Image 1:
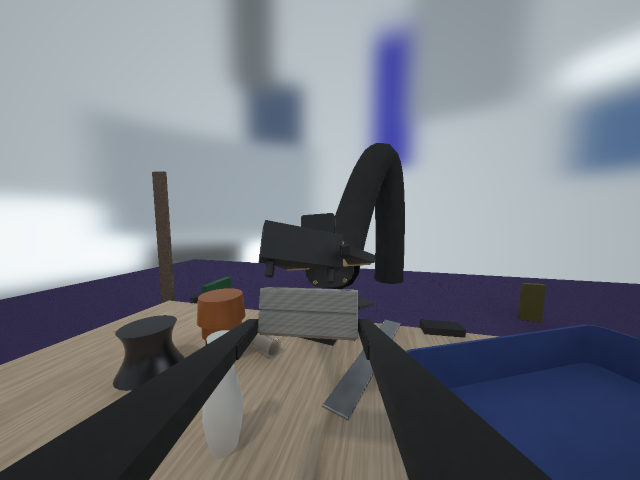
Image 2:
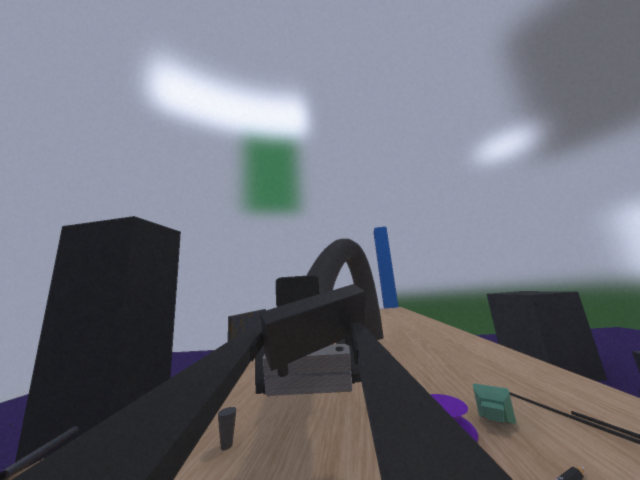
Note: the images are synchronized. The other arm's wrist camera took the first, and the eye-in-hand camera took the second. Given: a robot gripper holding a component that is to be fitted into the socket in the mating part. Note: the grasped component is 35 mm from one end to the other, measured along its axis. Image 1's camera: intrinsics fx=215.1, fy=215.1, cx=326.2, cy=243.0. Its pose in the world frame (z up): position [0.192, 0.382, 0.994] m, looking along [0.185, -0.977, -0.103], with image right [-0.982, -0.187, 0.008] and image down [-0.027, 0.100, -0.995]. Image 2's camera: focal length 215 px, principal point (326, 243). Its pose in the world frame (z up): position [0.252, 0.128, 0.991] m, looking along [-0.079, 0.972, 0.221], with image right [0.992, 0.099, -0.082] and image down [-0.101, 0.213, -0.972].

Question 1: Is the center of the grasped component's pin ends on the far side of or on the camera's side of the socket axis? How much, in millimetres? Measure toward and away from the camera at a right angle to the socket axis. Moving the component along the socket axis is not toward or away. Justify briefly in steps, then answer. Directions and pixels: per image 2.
Image 2: leading end at (318, 357), socket at (307, 350)
Image 1: leading end at (301, 280), socket at (309, 289)
Let g be the gap along the axis, d the offset away from image 2's camera, and s the offset to the right in image 2
s ≈ 6.6 mm
In image 2 it looks -3.9 mm out along the axis: 0.89 g + 0.45 d - 0.01 s = -3.9
In image 1 it looks 5.5 mm out along the axis: 1.0 g - 0.07 d + 0.01 s = 5.5
Solving: g = 4.2 mm, d = -16.9 mm
Answer: Camera's side, 16.9 mm
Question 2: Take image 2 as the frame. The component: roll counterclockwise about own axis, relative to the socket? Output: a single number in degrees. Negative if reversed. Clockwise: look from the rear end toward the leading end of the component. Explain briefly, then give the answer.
Across its leading end, its midline runs from (278, 375) to (352, 341)
Matched to the socket, that would run from (277, 357) to (360, 356)
So it's rolled about 30° counterclockwise
Answer: 30
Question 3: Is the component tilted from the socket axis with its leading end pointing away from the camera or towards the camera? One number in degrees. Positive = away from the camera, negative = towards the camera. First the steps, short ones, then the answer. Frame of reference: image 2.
Leading end at (318, 357)
30 mm back along its center line: (316, 309)
If it were straight, that would be at (315, 302)
The difference has a component of 4.5 px towards the camera
At about 0.58 px/mm, that's 4.5 / 0.58 = 7.8 mm
Its rear end leans asin(7.8 / 30) = 15° that way, so its leading end points away from the camera
Answer: 15
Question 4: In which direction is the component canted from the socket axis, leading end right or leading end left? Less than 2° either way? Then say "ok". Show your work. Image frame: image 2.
Leading end at (318, 357)
30 mm back along its center line: (316, 309)
If it were straight, that would be at (315, 302)
The difference has a component of 1.0 px right
At about 1.9 px/mm, that's 1.0 / 1.9 = 0.5 mm
Its rear end leans asin(0.5 / 30) = 1° that way, so its leading end points left
Answer: ok
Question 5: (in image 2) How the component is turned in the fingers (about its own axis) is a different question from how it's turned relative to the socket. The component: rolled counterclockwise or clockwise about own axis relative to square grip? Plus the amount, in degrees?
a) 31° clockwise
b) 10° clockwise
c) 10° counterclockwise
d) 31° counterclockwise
d
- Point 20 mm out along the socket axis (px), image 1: (310, 252)
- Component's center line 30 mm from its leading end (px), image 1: (303, 236)
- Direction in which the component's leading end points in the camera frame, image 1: [0.00, 0.92, -0.39]
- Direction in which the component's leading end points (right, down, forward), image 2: [0.02, 0.96, 0.27]
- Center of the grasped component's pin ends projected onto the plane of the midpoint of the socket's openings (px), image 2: (319, 364)
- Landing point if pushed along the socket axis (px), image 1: (301, 287)
